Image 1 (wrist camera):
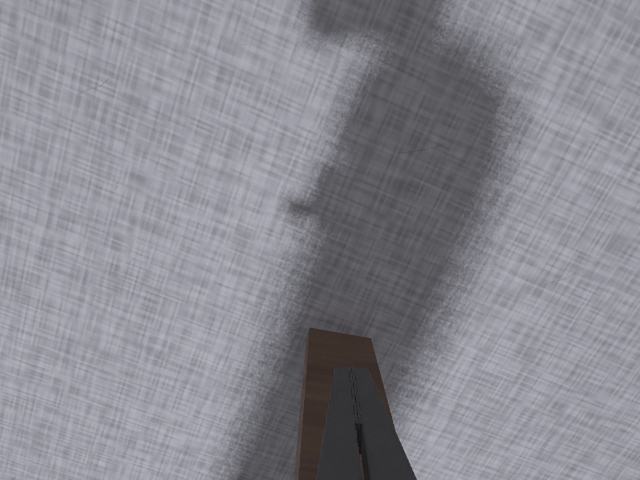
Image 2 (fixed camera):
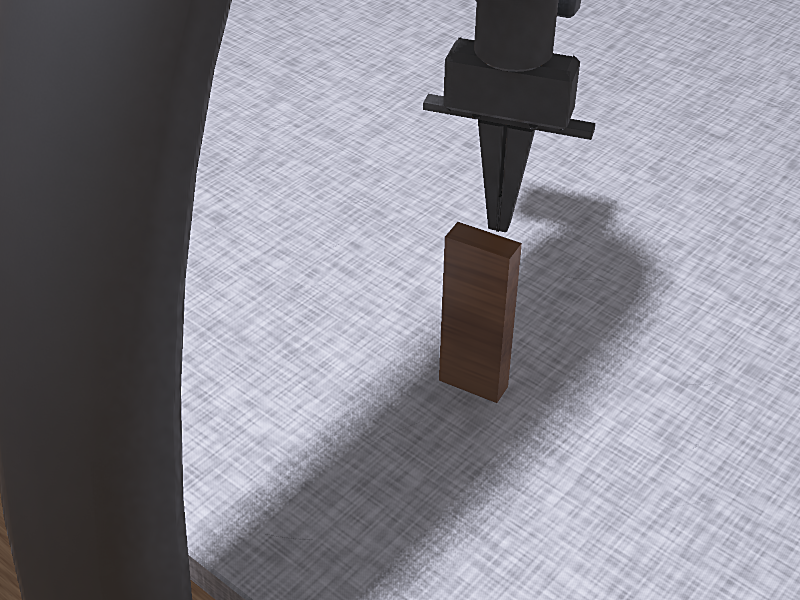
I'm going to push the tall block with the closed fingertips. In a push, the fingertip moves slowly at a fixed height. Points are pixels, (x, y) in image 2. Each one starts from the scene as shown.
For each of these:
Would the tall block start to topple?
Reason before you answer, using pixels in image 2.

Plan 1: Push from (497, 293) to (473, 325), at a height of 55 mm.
Center of mass: (478, 315)
The push is 55 mm up, and the edge of the base is 8 mm past the center of mass.
Tipping takes table friction over about 0.1, and most tables have more.
Answer: Yes

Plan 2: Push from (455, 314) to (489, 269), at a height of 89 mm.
Center of mass: (478, 315)
The push is 89 mm up, and the edge of the base is 8 mm past the center of mass.
Tipping takes table friction over about 0.1, and most tables have more.
Answer: Yes
